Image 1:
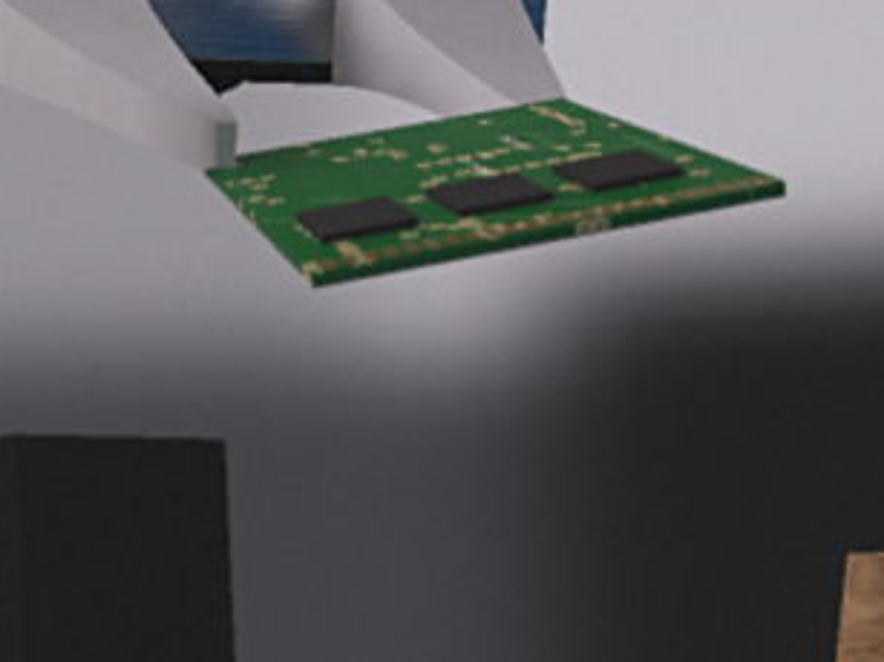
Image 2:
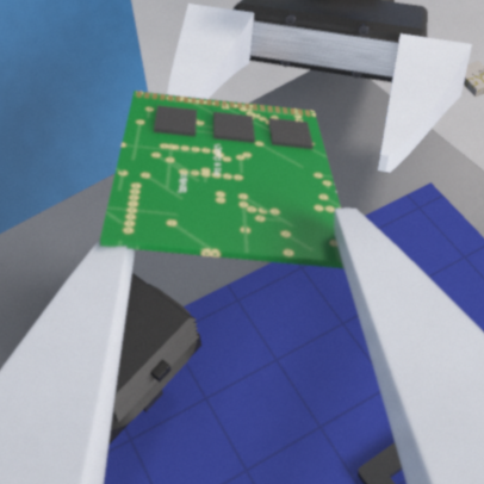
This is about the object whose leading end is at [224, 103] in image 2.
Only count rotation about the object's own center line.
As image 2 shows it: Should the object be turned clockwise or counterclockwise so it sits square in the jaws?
Counterclockwise
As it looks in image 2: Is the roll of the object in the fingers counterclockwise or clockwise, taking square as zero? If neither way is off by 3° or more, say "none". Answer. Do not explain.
Clockwise
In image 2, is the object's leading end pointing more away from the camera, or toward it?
Away
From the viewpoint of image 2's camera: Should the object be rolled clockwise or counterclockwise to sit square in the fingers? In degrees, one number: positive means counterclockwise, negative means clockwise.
11.1
